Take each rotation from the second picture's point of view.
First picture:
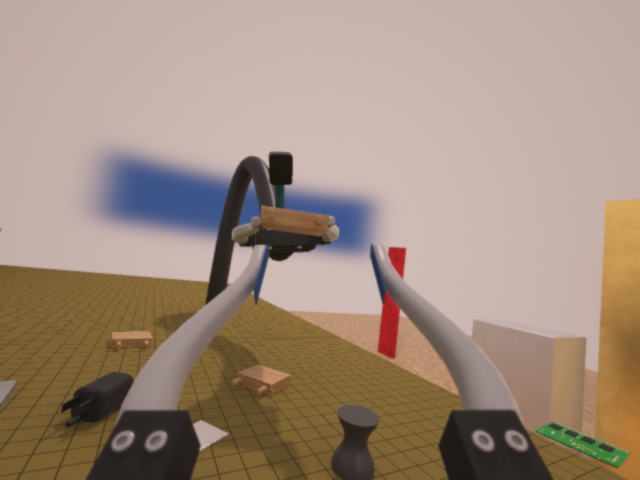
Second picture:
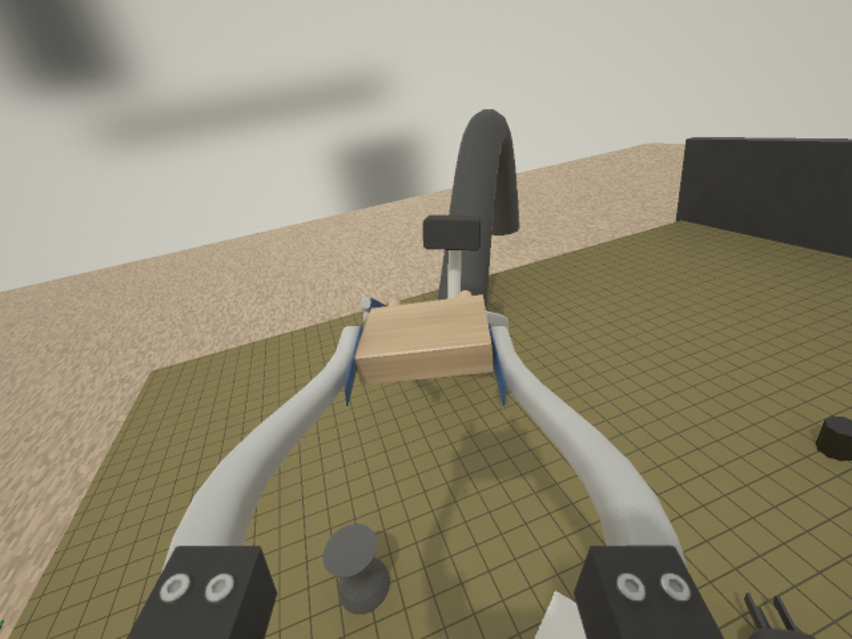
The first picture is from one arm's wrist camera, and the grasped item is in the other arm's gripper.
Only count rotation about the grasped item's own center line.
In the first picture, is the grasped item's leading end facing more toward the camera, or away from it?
toward

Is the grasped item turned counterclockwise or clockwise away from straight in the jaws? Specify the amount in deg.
9 degrees counterclockwise

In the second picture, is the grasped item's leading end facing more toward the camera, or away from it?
away

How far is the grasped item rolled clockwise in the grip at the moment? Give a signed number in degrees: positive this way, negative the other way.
-9
